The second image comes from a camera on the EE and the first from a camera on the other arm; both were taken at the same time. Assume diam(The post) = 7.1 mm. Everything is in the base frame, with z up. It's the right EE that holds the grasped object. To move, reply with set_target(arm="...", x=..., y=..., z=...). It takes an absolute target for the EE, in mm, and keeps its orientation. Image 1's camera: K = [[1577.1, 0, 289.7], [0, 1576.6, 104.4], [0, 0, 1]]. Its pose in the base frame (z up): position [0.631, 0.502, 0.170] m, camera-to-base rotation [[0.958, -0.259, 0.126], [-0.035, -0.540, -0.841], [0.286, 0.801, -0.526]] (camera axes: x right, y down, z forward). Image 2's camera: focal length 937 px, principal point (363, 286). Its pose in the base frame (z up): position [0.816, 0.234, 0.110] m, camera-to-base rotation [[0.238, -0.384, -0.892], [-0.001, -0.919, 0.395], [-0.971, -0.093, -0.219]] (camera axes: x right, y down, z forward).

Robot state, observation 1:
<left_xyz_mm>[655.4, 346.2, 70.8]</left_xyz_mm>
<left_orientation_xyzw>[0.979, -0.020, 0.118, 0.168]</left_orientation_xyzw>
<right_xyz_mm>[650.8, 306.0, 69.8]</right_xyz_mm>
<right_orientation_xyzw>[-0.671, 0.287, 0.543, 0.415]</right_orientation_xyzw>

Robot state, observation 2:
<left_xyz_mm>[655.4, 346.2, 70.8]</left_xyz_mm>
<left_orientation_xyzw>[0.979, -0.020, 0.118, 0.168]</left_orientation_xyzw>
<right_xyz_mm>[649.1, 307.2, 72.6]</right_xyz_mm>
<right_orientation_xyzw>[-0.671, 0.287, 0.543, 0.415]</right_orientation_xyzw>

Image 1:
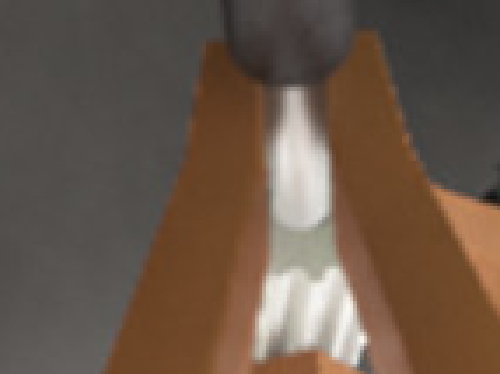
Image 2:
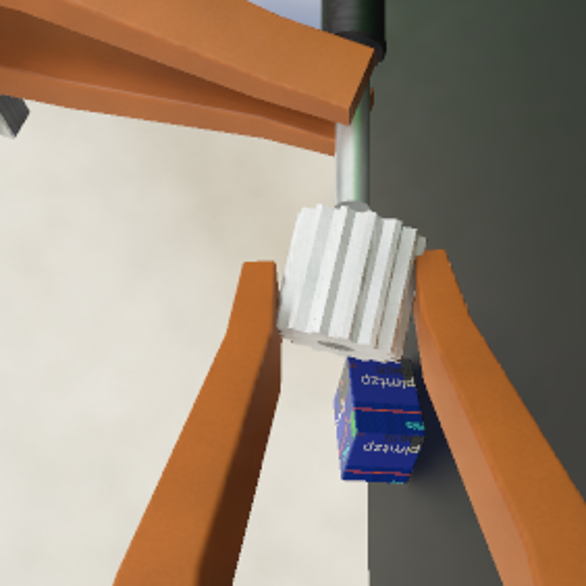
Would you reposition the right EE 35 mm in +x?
set_target(arm="right", x=684.1, y=307.2, z=72.6)
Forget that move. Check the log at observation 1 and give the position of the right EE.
[650.8, 306.0, 69.8]
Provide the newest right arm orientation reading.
[-0.671, 0.287, 0.543, 0.415]
